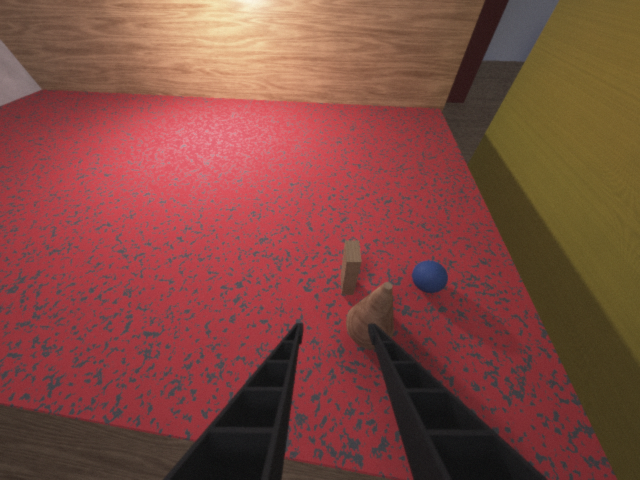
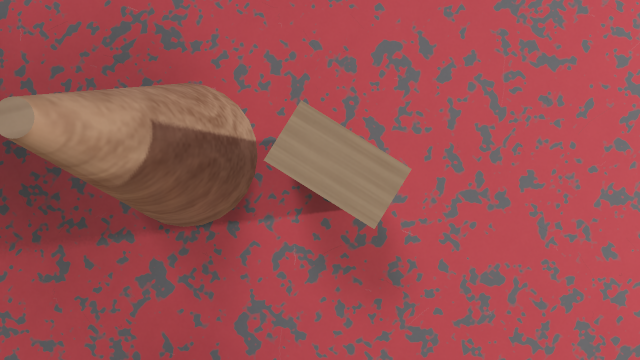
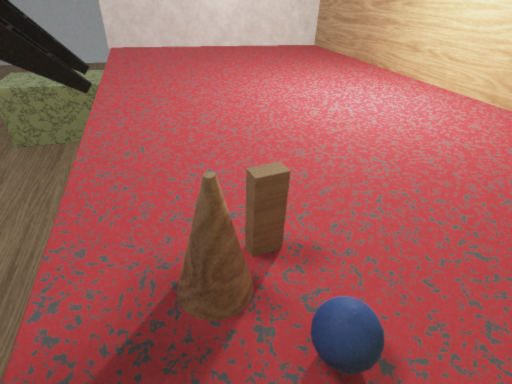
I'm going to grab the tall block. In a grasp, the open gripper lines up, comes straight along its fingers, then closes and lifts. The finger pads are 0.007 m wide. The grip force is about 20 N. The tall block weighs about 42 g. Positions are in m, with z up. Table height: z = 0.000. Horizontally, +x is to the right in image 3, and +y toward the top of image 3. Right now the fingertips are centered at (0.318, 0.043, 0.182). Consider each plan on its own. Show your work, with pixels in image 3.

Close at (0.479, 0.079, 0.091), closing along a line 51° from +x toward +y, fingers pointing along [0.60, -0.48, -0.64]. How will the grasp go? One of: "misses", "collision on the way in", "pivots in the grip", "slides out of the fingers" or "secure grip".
Open fingertips: (282, 181) and (308, 163)
Their height above the table: 0.091 m
Way in: a finger hits the tall block at (270, 170).
Answer: collision on the way in

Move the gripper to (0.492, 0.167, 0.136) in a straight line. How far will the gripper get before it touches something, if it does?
Path of the gripper's tip: (87, 78) to (304, 99)
Height above the table: 0.182 m to 0.136 m
Nothing is in the way.
Answer: All the way

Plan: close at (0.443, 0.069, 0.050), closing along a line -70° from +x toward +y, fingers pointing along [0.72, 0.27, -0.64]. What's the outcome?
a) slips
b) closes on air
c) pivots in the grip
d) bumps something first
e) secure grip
Open fingertips: (250, 199) and (266, 225)
Their height above the table: 0.050 m
Way in: a finger hits the cone at (203, 192).
Answer: d
